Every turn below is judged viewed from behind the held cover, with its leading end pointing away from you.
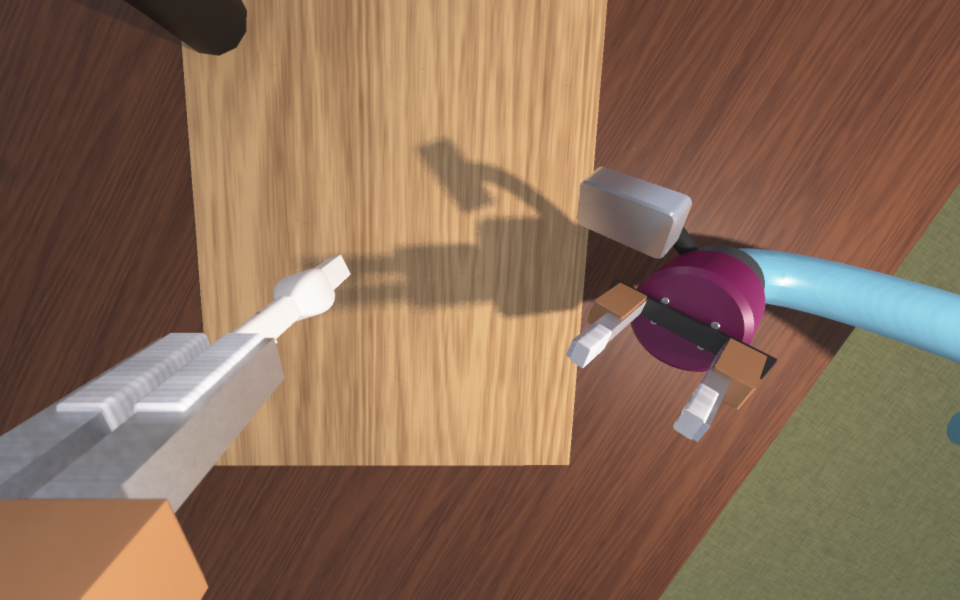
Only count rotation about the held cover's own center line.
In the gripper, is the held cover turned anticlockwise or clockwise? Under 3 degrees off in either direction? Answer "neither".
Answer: Anticlockwise
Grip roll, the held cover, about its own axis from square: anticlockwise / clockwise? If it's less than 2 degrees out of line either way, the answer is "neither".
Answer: Anticlockwise
